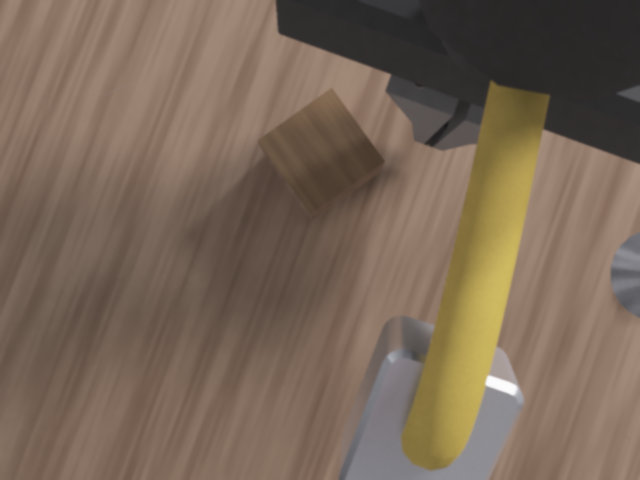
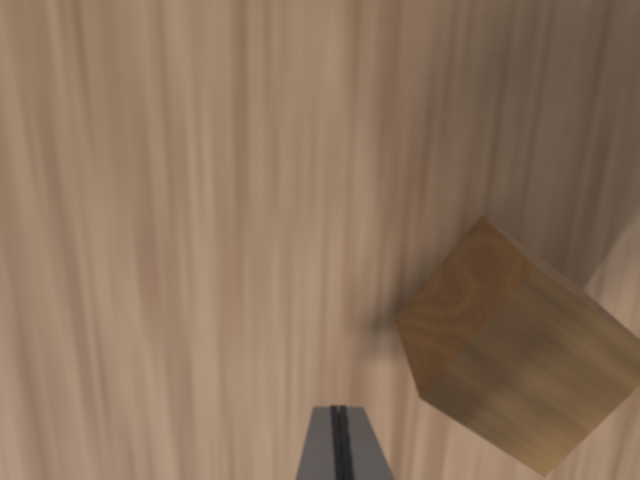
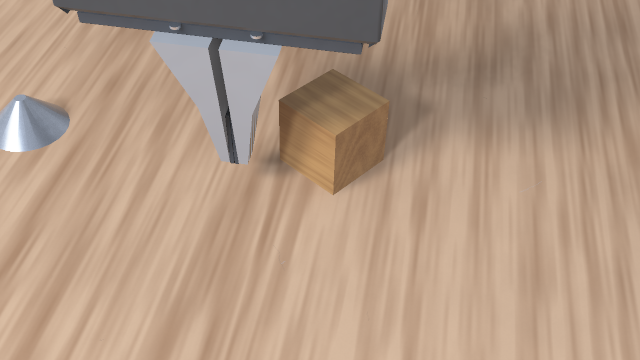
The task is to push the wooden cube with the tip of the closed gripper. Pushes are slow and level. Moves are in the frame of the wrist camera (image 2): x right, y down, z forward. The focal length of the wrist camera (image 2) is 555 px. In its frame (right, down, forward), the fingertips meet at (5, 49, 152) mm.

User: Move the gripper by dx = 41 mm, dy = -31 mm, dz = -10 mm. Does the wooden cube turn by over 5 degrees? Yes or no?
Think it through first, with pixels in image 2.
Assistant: The push goes from (337, 418) to (497, 308).
In image 2, it goes mostly right.
The center of mass is at (511, 337). Projected to the push's height, it's at (508, 333).
The push's line passes above the center of mass.
Pushing right, above the center of mass, turns it clockwise.
Answer: Yes

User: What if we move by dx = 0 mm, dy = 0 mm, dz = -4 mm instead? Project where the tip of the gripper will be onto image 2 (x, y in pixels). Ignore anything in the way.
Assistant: (337, 423)
